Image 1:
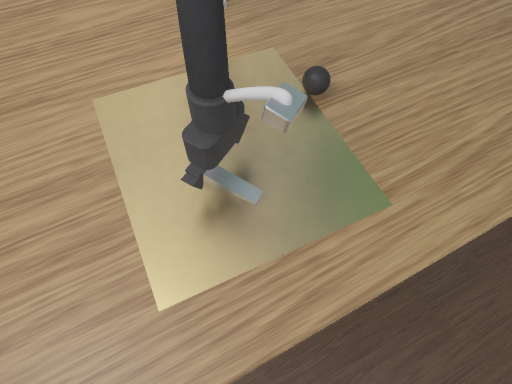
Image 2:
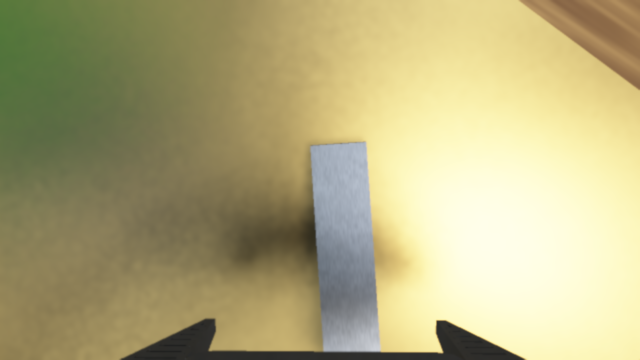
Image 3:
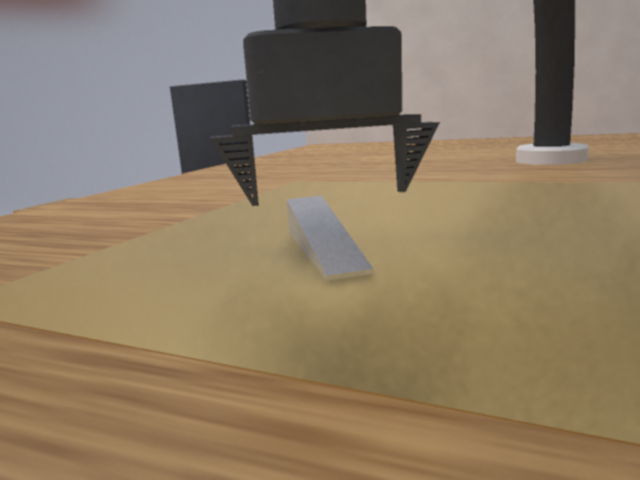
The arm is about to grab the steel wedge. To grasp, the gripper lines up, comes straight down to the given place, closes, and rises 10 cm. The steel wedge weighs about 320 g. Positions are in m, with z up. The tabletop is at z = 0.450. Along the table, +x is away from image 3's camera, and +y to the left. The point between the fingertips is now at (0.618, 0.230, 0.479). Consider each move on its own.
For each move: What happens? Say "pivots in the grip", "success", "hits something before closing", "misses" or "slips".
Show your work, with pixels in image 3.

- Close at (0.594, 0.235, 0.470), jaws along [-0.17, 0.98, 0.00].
Open fingertips: (246, 227) and (396, 212)
Their height above the table: 0.020 m
Way in: clear.
Between the pads: nothing. They close 0.005 m short of it.
Answer: misses

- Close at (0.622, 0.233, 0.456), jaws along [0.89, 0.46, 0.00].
Open fingertips: (298, 217) and (364, 244)
Their height above the table: 0.006 m
Way in: clear.
The fingers overlap it by 0.019 m from their tips.
They meet a corner or a slope.
That's too steep for friction to hold.
Answer: slips

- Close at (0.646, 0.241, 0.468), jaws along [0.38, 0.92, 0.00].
Open fingertips: (257, 205) and (377, 208)
Their height above the table: 0.018 m
Way in: clear.
The fingers overlap it by 0.007 m from their tips.
They meet a corner or a slope.
That's too steep for friction to hold.
Answer: slips
